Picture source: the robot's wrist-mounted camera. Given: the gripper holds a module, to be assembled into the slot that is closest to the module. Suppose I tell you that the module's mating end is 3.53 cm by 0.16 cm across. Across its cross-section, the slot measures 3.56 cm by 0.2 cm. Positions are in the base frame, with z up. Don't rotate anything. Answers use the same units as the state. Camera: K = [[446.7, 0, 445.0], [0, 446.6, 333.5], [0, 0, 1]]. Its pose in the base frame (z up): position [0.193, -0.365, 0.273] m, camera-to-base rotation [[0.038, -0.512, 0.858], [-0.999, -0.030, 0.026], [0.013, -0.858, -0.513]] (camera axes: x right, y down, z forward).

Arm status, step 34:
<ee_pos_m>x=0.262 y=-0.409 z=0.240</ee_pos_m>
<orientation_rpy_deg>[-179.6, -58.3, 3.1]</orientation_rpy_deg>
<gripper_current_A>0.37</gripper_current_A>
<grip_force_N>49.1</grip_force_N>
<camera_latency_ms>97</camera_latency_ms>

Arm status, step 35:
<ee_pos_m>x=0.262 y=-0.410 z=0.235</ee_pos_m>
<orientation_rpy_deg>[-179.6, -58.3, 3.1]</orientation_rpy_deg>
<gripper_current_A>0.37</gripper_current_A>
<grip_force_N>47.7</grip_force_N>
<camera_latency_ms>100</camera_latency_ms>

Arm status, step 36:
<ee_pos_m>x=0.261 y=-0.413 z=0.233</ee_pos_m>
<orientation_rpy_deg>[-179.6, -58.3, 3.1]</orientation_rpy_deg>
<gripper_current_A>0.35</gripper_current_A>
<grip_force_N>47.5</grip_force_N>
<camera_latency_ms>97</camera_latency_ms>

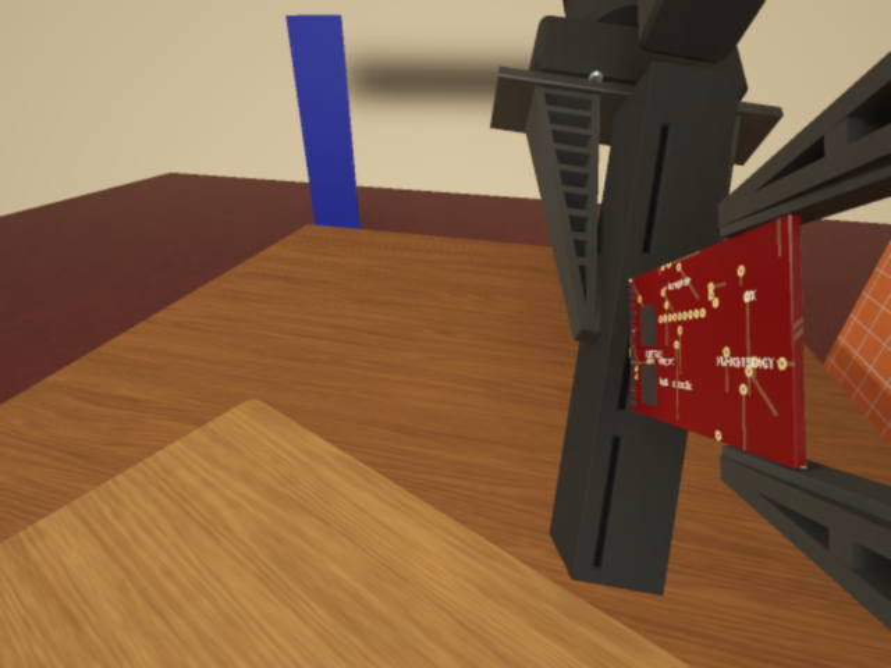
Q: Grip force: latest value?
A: 47.5 N
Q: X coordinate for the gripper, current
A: 0.261 m
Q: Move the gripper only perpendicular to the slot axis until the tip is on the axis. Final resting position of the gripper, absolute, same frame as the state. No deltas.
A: x=0.261 y=-0.413 z=0.233
